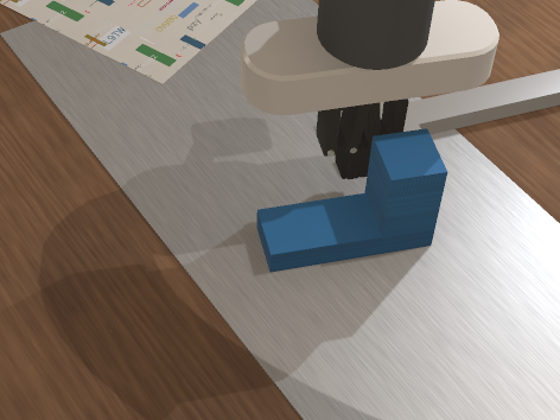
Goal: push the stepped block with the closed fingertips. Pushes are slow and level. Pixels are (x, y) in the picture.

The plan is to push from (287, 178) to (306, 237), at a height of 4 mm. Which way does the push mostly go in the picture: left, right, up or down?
down

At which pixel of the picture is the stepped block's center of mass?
(373, 205)

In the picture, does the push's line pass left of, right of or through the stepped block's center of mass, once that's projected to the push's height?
Left of it

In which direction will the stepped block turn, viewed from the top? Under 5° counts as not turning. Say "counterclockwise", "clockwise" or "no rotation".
counterclockwise
